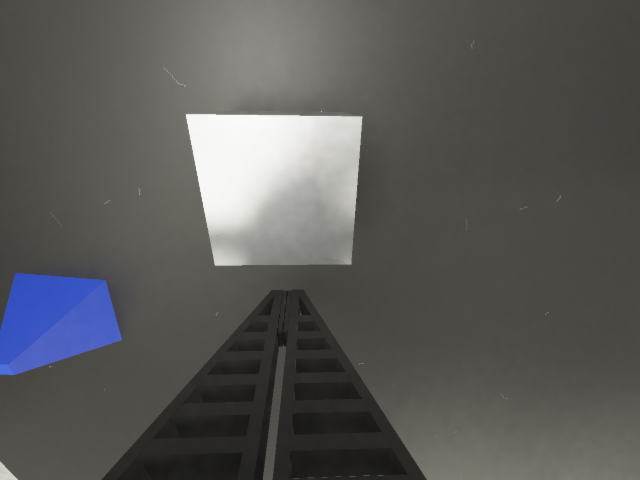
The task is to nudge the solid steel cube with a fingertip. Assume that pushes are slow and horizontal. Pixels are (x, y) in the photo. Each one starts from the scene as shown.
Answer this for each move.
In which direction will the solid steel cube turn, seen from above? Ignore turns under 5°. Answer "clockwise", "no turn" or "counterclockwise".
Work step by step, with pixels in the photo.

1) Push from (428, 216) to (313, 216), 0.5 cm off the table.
Center of mass: (286, 180)
Looking along the push, its line passes 2.3 cm left of the center of mass.
Pushing on the left turns it clockwise.
Answer: clockwise

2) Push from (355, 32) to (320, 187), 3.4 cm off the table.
Center of mass: (286, 180)
Looking along the push, its line passes 1.3 cm left of the center of mass.
Pushing on the left turns it clockwise.
Answer: clockwise

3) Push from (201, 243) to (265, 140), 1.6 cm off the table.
Center of mass: (286, 180)
Looking along the push, its line passes 1.5 cm left of the center of mass.
Pushing on the left turns it clockwise.
Answer: clockwise
